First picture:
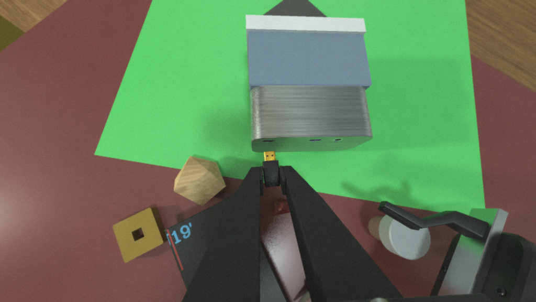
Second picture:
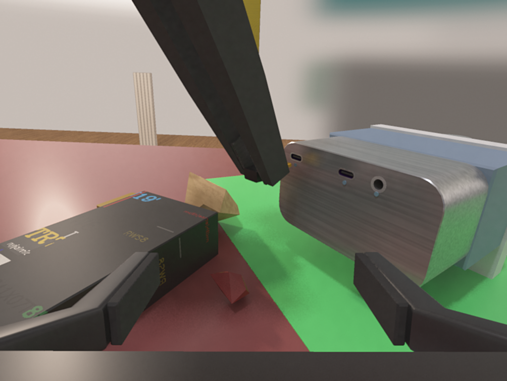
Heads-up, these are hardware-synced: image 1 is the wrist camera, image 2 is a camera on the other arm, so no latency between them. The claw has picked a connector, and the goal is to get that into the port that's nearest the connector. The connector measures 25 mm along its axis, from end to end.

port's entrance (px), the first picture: (268,140)
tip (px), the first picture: (269,151)
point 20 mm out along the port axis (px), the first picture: (269,168)
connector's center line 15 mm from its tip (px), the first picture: (271,172)
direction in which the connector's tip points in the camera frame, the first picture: [-0.09, -0.99, 0.13]
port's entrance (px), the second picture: (296,157)
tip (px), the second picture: (286,163)
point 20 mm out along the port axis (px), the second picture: (267,161)
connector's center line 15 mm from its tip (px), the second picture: (265,170)
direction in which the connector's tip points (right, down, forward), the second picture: [0.78, -0.28, 0.56]
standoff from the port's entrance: 7.1 mm
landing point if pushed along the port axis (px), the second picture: (296,162)
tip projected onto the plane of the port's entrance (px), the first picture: (268,141)
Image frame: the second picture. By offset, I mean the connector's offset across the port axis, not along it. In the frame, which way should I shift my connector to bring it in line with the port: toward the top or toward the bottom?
top
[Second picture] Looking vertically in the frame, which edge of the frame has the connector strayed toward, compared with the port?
The bottom edge
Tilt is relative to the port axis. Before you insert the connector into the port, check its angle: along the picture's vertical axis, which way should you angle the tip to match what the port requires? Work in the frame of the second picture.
Down
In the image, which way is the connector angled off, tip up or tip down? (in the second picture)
Tip up
